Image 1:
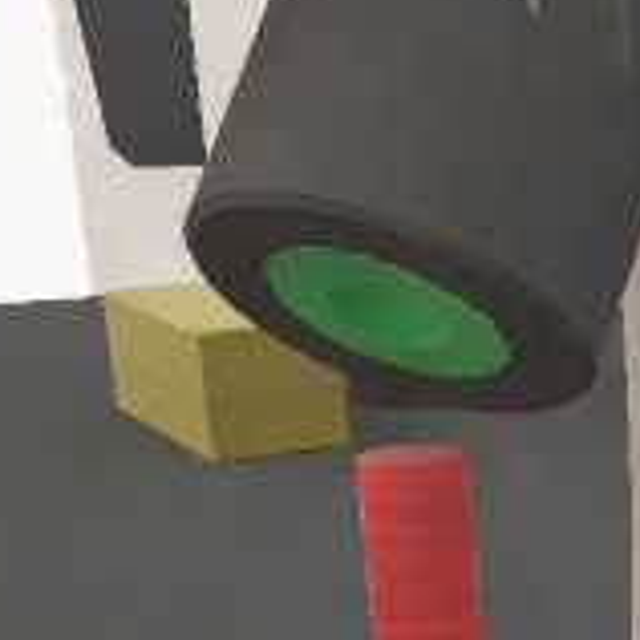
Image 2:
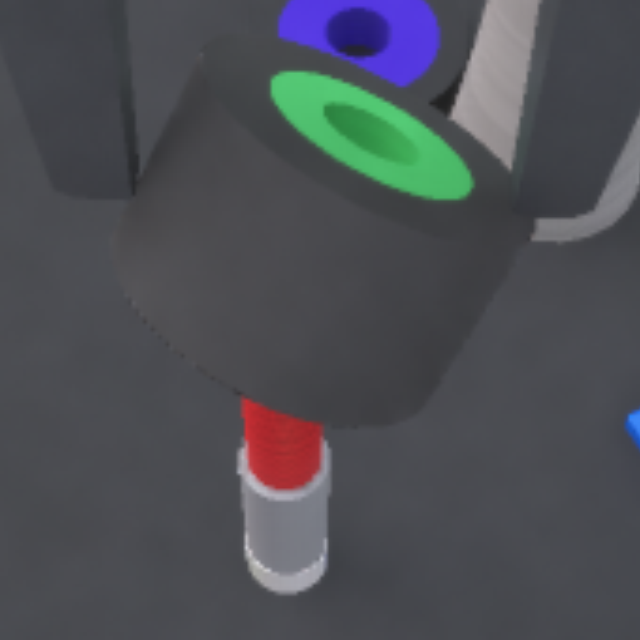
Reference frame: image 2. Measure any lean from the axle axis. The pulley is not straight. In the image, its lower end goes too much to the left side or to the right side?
left

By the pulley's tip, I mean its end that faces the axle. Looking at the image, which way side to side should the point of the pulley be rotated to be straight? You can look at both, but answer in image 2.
Right

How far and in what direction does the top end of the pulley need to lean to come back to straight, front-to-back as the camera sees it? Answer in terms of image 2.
29° toward the camera

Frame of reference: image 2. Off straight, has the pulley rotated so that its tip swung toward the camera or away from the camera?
Toward the camera

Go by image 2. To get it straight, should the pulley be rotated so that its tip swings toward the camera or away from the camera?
Away from the camera

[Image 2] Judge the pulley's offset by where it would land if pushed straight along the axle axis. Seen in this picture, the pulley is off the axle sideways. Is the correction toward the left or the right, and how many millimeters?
Toward the right, 0.8 mm

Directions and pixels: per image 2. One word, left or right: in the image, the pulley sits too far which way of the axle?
left

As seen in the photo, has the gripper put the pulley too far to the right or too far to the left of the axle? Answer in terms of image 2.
It has put it too far to the left.

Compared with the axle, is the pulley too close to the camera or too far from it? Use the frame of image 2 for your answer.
Too close

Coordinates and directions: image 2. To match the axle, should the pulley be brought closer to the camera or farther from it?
Farther
